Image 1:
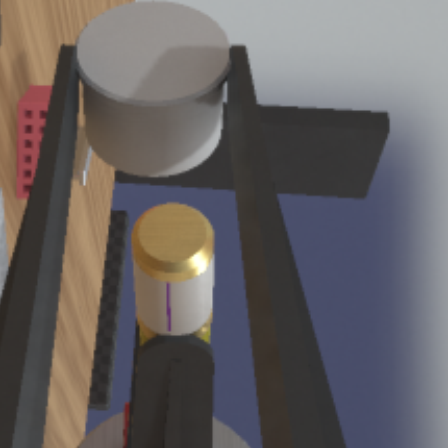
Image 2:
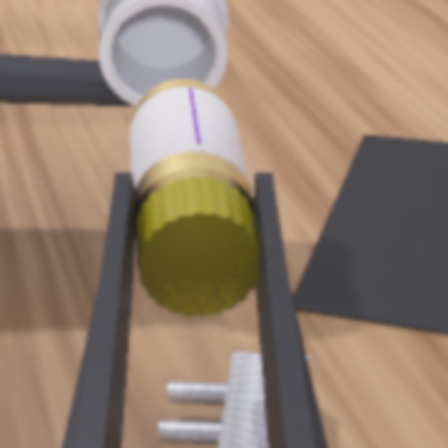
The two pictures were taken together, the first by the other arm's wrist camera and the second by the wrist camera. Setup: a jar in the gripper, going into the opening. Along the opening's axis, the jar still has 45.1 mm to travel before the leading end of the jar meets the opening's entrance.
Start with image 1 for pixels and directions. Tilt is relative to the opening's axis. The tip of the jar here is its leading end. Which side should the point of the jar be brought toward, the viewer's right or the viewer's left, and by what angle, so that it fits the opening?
The viewer's right, 2°
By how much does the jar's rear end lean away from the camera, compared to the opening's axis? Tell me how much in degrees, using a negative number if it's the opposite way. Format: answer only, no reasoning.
+2
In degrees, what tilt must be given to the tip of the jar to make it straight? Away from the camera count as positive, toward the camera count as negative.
+2°
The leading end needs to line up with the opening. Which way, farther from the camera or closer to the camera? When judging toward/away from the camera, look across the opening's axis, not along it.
Closer
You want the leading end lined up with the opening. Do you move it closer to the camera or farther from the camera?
Closer
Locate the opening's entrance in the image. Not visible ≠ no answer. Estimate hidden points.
(152, 124)
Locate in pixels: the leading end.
(172, 232)
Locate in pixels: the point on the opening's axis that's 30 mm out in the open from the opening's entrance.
(152, 207)
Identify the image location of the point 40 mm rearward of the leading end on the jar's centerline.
(174, 313)
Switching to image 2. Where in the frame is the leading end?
(181, 122)
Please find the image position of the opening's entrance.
(163, 55)
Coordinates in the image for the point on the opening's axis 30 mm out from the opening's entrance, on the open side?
(163, 111)
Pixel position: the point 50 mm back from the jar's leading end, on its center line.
(198, 255)
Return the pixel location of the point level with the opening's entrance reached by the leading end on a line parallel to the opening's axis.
(178, 35)
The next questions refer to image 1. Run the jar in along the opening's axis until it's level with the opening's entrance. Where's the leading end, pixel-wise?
(175, 112)
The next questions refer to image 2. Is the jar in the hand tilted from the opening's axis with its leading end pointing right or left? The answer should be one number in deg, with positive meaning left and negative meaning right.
+2
